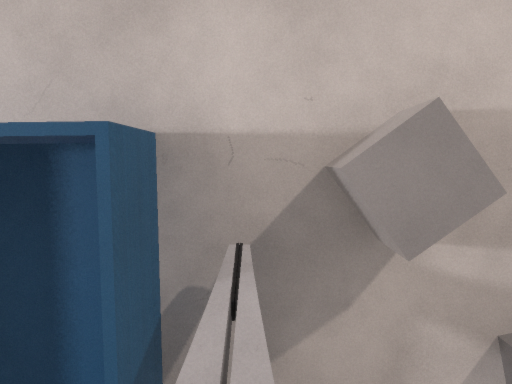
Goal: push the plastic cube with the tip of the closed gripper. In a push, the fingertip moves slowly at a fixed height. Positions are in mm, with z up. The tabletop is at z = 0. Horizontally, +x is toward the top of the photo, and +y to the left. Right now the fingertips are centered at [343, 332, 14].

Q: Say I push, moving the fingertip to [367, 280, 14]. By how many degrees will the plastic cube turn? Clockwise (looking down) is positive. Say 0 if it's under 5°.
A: 0
